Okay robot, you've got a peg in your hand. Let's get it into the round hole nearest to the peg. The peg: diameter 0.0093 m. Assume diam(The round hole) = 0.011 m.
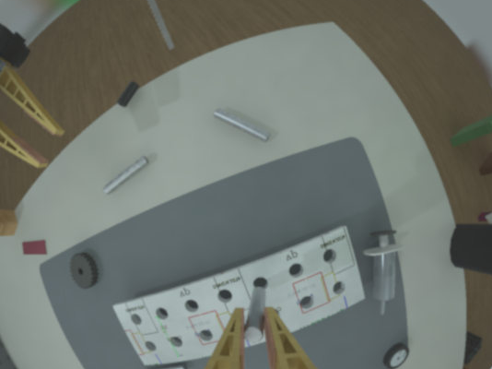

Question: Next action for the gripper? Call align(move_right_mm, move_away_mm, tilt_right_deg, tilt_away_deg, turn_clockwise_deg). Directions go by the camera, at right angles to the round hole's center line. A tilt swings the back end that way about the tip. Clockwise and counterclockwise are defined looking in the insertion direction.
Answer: align(2.0, -3.1, 6, -3, 0)
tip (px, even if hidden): (259, 292)
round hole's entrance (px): (260, 284)
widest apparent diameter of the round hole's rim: 15 px
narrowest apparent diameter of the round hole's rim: 14 px
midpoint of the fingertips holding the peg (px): (254, 318)
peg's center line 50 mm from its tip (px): (253, 333)
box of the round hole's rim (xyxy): [253, 277, 268, 291]
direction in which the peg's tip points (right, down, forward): [0.09, -0.04, 1.00]
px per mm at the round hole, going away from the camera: 1.3
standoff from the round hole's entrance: 9.3 mm
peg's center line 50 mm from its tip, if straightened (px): (264, 327)
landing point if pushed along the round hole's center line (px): (258, 288)
